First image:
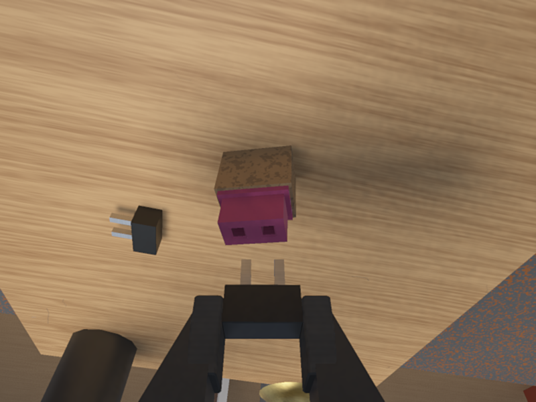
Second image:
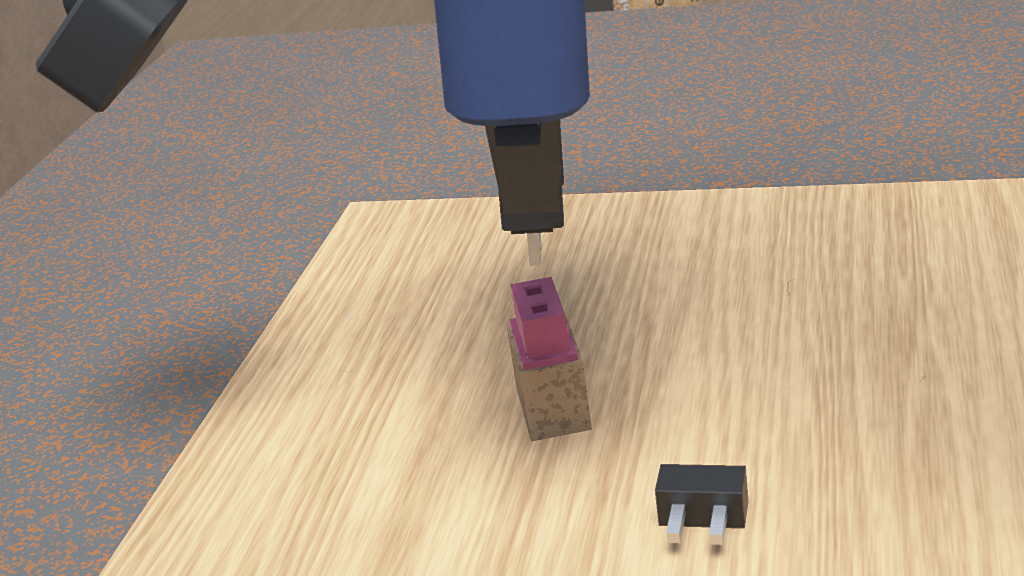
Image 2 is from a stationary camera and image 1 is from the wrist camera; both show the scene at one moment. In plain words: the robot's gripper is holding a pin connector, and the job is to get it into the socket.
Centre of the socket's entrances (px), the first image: (253, 232)
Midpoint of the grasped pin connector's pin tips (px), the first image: (262, 261)
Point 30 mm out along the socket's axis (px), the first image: (245, 300)
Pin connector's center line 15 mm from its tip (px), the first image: (262, 299)
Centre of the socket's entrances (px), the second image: (537, 298)
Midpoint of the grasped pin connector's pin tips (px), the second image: (535, 255)
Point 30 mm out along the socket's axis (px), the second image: (524, 214)
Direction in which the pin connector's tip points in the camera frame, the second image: [0.08, 0.90, 0.43]
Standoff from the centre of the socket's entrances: 13.1 mm
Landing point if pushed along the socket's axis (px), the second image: (540, 291)
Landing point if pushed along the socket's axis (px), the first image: (264, 235)
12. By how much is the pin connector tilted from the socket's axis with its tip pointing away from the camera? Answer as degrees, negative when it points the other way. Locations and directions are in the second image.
-3
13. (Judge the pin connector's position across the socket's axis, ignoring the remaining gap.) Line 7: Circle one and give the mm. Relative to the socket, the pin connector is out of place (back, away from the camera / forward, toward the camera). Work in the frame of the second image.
Back, away from the camera, 4.6 mm
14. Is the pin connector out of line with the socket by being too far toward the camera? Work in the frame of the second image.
No
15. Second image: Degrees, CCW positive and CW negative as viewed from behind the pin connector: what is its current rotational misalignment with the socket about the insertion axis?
-10°
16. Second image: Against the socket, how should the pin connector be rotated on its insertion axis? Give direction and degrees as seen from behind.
Anticlockwise 10°
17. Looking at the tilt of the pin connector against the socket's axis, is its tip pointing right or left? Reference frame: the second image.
Left
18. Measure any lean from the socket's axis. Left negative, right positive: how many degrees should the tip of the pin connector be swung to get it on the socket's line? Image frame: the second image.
4°
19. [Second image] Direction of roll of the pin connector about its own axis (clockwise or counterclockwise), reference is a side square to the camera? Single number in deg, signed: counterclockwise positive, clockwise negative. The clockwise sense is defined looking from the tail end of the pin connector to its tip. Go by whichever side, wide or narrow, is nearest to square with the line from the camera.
-3
